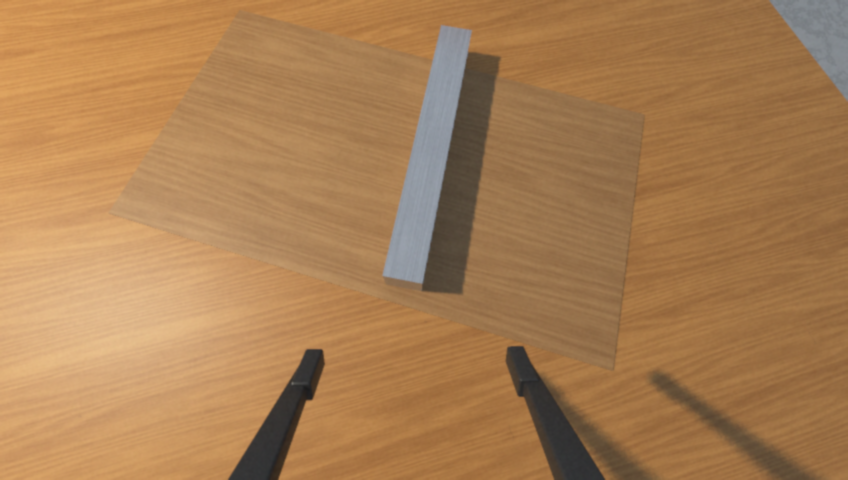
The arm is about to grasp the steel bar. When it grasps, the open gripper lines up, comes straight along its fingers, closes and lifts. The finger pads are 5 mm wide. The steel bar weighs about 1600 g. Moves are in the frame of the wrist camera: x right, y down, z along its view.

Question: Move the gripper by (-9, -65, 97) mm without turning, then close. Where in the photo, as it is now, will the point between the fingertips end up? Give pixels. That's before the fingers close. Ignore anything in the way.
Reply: (406, 213)

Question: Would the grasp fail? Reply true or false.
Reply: true
